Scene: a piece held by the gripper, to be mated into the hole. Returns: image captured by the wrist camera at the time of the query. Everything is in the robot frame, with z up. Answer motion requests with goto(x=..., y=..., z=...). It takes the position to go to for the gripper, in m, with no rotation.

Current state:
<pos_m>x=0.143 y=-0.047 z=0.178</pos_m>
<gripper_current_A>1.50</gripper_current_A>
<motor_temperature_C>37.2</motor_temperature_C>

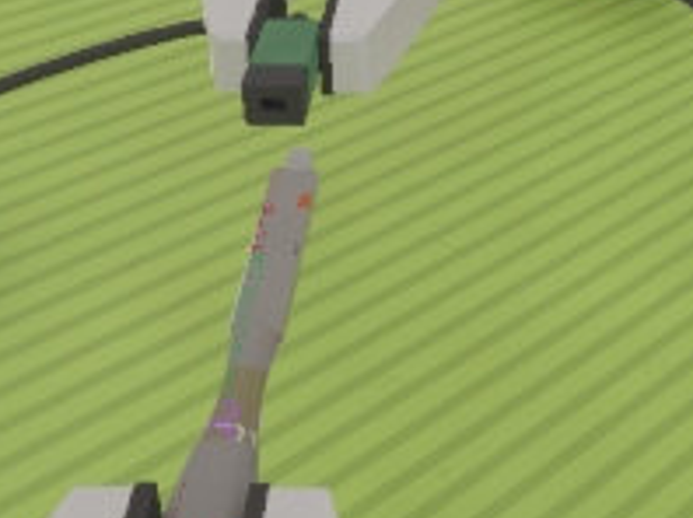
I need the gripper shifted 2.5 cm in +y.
goto(x=0.143, y=-0.022, z=0.178)
